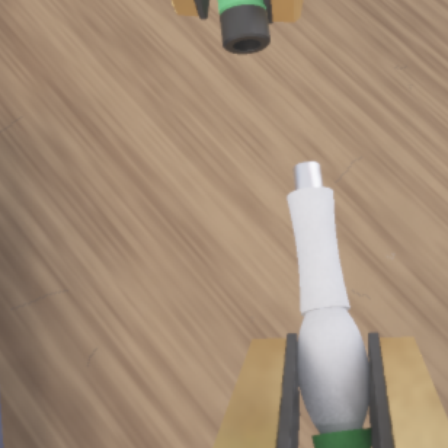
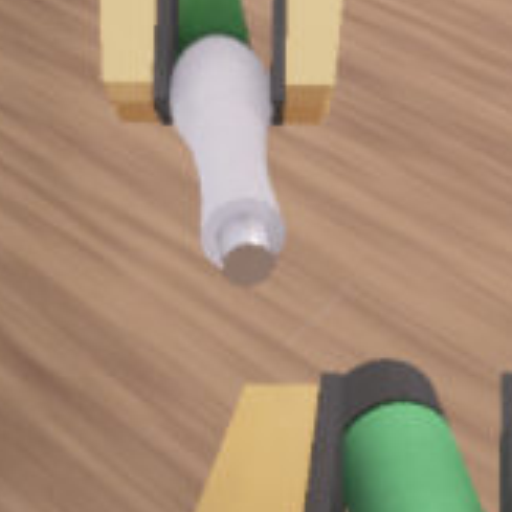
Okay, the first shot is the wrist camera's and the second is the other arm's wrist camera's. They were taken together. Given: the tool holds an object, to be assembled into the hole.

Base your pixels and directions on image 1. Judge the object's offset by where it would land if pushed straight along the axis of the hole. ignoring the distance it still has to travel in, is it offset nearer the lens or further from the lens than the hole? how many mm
nearer the lens, 1 mm

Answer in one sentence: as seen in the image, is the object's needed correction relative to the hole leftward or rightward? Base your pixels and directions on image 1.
Its needed correction is leftward.

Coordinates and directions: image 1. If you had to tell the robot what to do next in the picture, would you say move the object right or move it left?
I'd say move it left.

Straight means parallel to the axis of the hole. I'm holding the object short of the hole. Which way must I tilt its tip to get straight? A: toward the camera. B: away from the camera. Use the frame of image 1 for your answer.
A

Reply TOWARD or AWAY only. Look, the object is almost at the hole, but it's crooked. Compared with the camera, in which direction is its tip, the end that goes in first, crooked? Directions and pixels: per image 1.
AWAY

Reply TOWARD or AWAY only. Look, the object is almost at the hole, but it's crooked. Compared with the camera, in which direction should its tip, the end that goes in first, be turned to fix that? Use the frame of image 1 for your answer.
TOWARD
